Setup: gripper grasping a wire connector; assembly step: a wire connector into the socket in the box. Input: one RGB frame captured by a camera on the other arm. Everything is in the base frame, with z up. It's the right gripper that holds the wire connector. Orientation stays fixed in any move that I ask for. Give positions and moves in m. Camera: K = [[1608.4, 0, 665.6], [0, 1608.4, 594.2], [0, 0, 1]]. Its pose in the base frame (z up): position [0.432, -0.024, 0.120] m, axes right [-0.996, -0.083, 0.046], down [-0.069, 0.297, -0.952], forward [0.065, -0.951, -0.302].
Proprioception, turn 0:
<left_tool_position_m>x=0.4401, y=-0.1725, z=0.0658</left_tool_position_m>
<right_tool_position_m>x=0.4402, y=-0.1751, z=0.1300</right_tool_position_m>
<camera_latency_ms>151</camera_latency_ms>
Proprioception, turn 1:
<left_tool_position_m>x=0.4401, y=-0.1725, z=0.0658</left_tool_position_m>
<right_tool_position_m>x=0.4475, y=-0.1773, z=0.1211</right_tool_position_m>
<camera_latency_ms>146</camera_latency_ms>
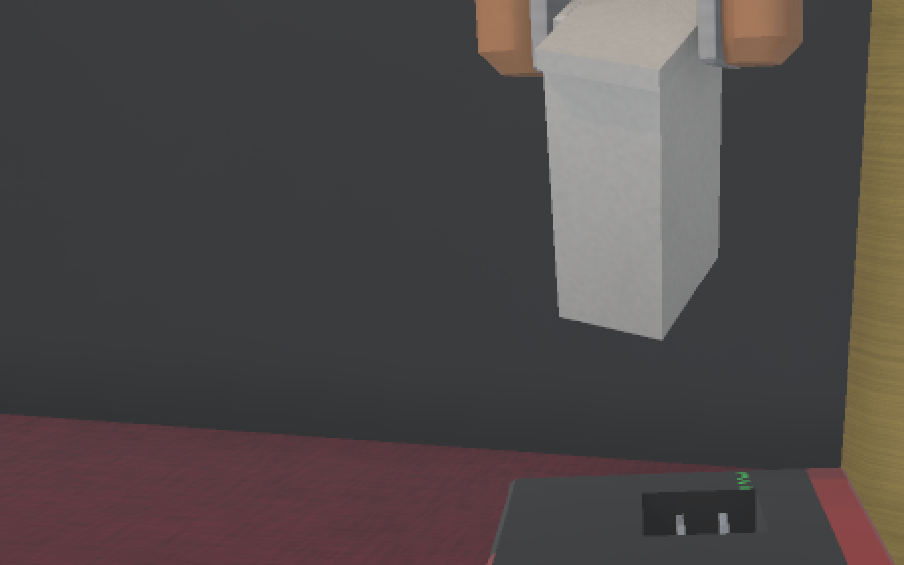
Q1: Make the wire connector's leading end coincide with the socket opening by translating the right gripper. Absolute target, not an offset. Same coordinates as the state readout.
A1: x=0.4394, y=-0.1634, z=0.1020

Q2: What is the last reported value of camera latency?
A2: 146 ms
